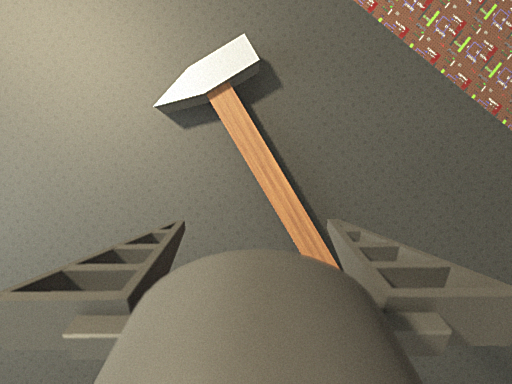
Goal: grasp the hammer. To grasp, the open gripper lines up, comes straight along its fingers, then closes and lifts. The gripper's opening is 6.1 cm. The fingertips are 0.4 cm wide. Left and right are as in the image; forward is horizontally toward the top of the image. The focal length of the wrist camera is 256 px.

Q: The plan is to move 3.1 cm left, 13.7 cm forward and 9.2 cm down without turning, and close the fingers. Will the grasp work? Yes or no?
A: No
